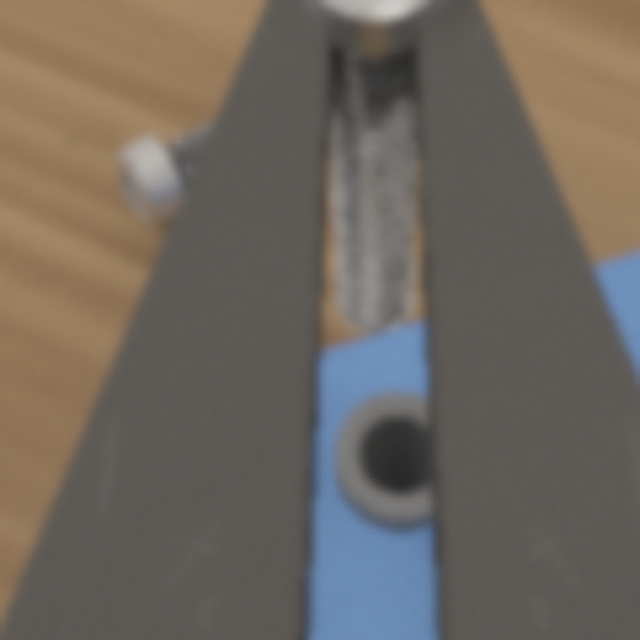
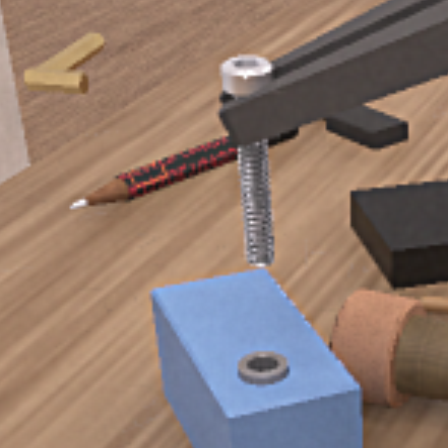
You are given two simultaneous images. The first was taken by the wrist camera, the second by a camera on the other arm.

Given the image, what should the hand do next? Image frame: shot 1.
Tilt the gripped bolt's back end 3° right, pivoting on its leading end. Move the gripped bolt 3 mm right and 2 mm away from the camera. Then slide it straight in.
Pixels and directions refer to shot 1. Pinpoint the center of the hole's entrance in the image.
(399, 451)
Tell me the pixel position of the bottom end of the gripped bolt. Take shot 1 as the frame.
(374, 300)
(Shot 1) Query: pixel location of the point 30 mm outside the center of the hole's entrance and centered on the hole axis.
(424, 253)
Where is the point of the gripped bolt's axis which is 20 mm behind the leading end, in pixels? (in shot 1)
(374, 144)
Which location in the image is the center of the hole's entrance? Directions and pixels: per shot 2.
(262, 362)
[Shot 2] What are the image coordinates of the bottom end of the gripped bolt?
(260, 260)
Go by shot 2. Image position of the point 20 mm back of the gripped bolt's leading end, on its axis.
(254, 168)
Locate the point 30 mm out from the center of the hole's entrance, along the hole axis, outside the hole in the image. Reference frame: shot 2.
(252, 234)
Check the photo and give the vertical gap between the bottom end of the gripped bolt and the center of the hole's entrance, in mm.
26
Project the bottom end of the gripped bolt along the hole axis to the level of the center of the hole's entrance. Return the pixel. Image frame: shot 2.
(269, 370)
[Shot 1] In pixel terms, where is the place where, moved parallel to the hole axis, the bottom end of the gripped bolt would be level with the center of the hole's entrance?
(358, 467)
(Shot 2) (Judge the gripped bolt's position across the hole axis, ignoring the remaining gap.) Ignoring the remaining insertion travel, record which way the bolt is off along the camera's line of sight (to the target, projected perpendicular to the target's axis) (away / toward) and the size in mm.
Toward, 4 mm
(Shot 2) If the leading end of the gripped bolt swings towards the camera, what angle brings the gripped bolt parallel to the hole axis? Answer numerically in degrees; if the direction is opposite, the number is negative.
3
